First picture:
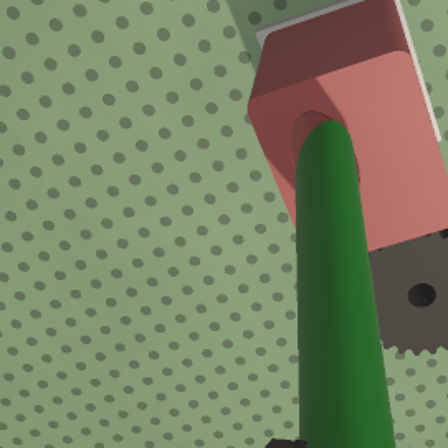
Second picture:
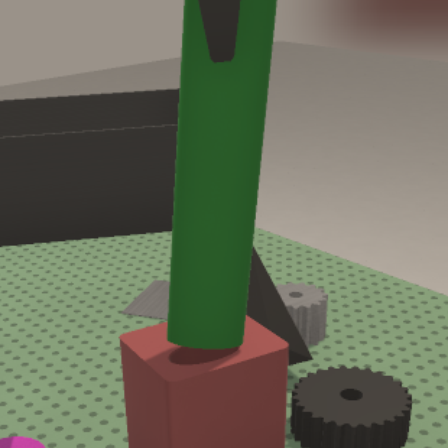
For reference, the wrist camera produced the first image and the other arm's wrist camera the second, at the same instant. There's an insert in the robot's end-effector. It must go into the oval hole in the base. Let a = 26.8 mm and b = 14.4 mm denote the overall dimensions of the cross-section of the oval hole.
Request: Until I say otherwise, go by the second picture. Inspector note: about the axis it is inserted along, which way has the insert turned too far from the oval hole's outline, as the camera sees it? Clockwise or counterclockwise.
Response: clockwise

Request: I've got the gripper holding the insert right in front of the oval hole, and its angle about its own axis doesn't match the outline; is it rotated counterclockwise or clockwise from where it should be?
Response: It's rotated 27.8° clockwise from where it should be.

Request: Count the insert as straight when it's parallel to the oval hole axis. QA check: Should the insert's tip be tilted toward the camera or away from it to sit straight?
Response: The tip should be tilted 3.6° away from the camera.

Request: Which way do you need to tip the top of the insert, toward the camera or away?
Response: toward

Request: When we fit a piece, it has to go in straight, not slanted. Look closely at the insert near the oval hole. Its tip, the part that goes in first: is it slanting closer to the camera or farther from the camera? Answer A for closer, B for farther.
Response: A

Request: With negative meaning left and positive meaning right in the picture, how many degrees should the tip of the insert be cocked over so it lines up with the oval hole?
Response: 5.2°
